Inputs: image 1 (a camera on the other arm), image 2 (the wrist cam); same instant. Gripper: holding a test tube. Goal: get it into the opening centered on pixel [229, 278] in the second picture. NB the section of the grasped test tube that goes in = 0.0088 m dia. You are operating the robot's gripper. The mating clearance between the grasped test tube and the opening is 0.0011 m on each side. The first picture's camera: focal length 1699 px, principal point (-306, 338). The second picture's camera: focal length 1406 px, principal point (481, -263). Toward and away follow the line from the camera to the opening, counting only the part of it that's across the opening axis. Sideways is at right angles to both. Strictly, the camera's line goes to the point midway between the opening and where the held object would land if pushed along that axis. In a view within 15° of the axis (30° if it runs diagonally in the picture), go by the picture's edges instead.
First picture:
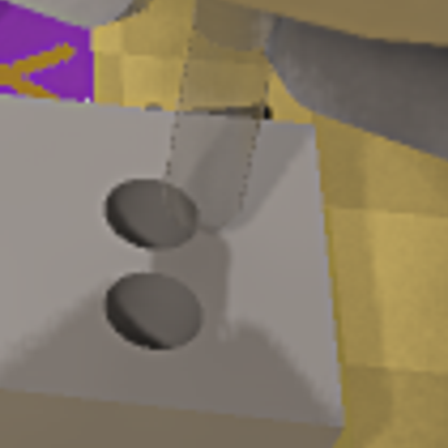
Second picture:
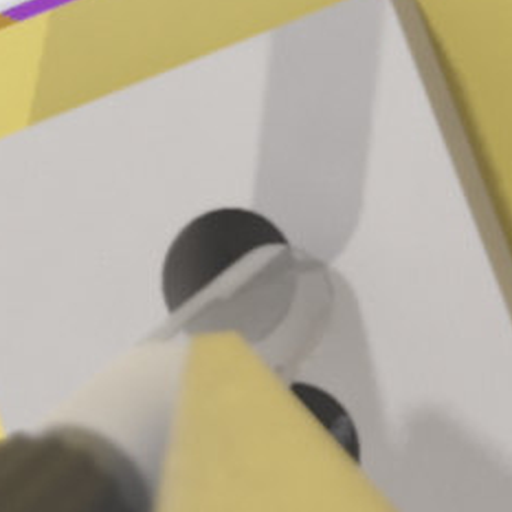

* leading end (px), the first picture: (200, 204)
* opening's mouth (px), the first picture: (151, 213)
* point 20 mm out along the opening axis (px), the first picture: (191, 92)
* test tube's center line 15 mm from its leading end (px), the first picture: (219, 108)
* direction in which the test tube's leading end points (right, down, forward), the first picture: [0.10, 0.62, 0.78]
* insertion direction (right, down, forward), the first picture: [0.00, 0.59, 0.81]
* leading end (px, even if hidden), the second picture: (280, 301)
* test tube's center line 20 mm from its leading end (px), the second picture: (199, 384)
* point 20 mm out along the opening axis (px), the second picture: (171, 348)
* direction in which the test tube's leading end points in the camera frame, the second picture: [0.11, 0.14, 0.98]
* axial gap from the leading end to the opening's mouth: 5 mm
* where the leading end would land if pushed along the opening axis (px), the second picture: (290, 285)
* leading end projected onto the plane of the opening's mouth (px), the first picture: (190, 233)
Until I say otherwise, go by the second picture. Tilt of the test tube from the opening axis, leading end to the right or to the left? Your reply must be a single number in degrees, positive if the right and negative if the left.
6
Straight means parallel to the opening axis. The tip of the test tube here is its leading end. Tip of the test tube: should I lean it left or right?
Left.
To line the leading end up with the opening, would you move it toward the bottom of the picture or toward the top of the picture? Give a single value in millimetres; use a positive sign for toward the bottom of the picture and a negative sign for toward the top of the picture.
-1
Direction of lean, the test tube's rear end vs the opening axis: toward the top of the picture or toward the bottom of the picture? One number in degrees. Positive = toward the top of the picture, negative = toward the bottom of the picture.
-1
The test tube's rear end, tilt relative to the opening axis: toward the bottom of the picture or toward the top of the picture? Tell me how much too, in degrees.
1 deg down
